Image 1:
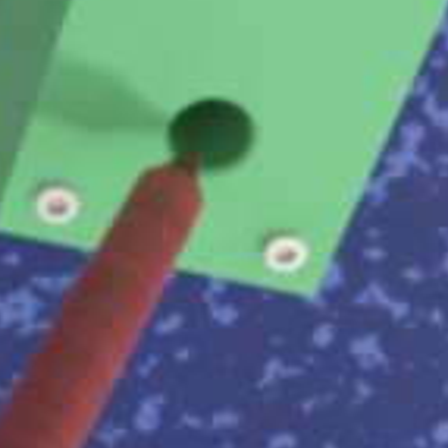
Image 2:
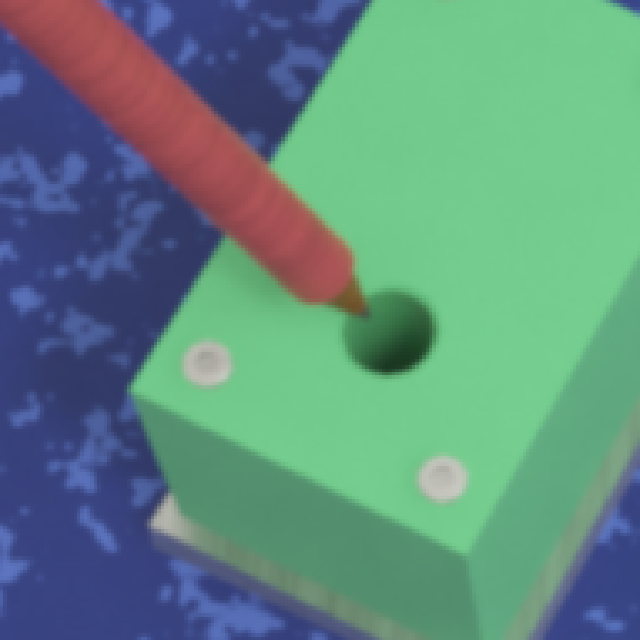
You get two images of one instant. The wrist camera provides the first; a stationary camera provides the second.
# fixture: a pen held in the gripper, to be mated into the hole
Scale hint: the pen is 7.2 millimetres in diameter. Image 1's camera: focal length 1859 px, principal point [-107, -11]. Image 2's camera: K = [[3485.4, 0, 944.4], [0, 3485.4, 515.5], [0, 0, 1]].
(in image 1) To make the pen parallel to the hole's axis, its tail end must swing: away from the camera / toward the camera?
Away
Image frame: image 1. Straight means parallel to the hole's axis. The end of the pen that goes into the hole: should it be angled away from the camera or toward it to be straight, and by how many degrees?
Toward the camera, 8.0°
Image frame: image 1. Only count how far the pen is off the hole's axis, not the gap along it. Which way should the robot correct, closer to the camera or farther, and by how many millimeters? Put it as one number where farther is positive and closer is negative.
+0.6 mm
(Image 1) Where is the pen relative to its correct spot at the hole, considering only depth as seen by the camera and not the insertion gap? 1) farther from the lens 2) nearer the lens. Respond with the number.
2
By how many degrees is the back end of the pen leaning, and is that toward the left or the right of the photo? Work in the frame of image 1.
22.9°, toward the left.
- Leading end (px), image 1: [195, 148]
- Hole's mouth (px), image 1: [210, 137]
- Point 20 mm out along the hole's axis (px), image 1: [241, 256]
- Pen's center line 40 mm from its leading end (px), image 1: [64, 384]
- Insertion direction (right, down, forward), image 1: [0.00, -0.49, 0.87]
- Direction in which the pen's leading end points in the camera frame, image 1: [0.41, -0.43, 0.80]
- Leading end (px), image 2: [367, 316]
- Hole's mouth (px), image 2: [388, 330]
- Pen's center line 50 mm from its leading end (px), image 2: [85, 45]
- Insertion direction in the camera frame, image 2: [-0.07, 0.34, 0.94]
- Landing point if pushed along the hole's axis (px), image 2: [369, 325]
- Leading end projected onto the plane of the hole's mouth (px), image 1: [192, 136]
